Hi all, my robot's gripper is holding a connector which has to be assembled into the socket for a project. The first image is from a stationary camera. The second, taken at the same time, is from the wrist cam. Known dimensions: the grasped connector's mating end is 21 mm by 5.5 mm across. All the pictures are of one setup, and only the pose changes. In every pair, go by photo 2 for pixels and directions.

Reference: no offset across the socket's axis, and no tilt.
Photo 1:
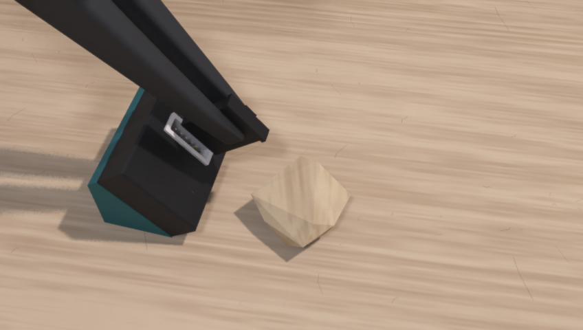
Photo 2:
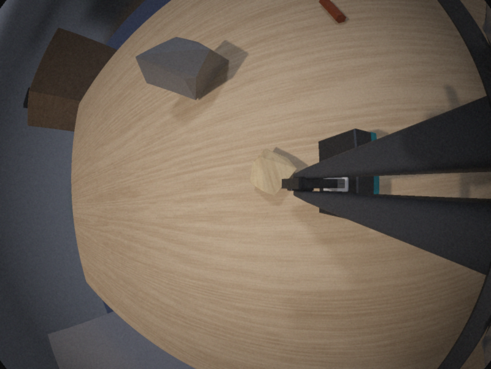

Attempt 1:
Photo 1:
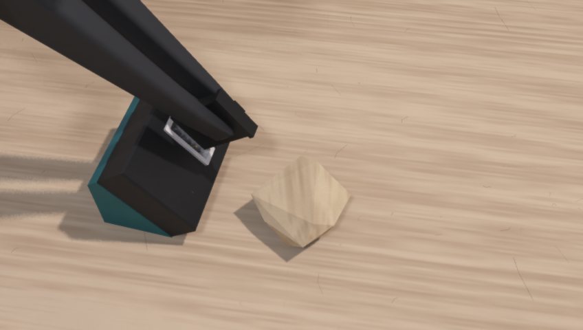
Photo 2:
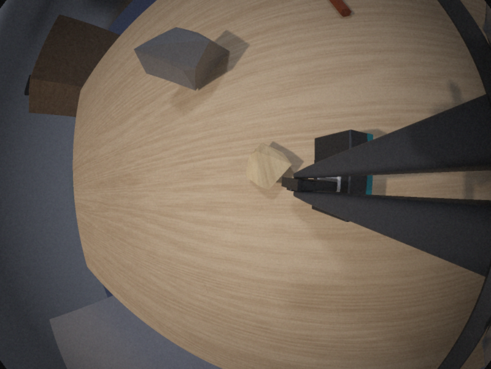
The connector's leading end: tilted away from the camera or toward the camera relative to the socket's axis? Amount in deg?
toward, 1°
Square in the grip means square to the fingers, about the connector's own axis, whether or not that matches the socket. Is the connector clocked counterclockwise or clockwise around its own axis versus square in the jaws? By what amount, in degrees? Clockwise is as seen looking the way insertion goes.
clockwise, 6°
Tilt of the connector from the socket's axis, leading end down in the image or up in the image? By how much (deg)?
down, 1°
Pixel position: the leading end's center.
(327, 185)
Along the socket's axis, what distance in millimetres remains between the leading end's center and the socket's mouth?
2.3 mm

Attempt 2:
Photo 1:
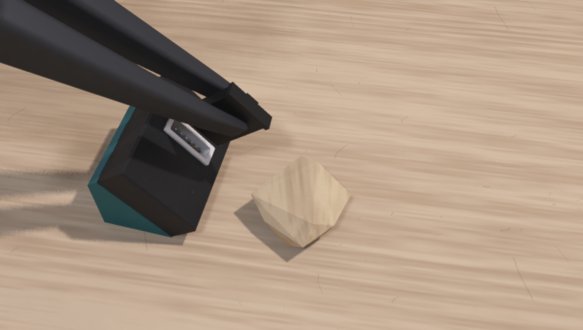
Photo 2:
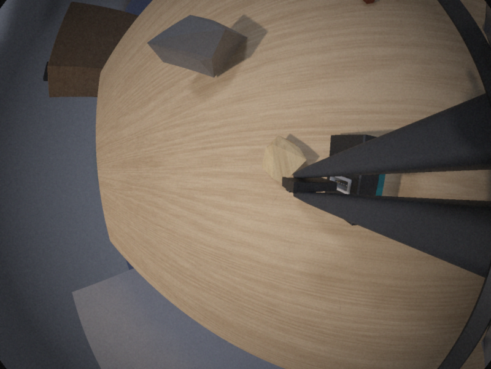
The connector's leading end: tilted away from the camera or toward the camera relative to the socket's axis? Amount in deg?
0°
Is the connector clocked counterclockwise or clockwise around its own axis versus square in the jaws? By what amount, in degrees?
clockwise, 9°
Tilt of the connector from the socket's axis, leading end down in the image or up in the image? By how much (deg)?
up, 2°
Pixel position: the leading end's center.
(328, 183)
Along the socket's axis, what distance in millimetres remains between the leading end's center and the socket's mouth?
10.3 mm
